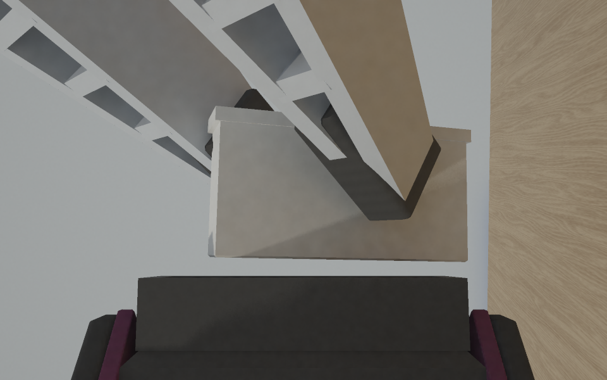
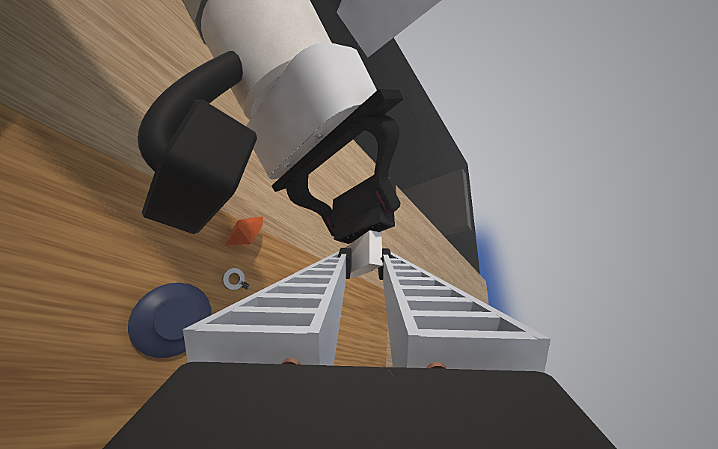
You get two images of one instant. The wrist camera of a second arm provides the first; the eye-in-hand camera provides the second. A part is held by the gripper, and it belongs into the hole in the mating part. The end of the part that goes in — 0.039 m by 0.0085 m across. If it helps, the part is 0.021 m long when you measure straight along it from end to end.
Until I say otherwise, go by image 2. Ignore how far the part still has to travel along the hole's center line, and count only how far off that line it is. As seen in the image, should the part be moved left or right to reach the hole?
Right

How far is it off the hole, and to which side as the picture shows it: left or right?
0.7 mm to the left

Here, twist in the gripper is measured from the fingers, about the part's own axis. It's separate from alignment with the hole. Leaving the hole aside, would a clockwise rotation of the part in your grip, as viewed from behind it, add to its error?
Yes

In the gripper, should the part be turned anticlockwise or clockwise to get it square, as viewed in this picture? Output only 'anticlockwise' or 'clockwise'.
anticlockwise

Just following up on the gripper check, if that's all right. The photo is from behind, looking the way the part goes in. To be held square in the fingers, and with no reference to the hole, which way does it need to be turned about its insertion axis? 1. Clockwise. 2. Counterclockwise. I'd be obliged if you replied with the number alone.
2

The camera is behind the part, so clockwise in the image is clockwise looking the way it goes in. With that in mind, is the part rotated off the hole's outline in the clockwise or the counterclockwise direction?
It's rotated off in the counterclockwise direction.

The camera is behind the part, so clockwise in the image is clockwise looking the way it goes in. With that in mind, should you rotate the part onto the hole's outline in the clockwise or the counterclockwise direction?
Rotate it in the clockwise direction.

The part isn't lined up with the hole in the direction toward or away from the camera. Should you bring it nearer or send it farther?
Nearer

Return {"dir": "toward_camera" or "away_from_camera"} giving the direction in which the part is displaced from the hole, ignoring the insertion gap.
{"dir": "away_from_camera"}
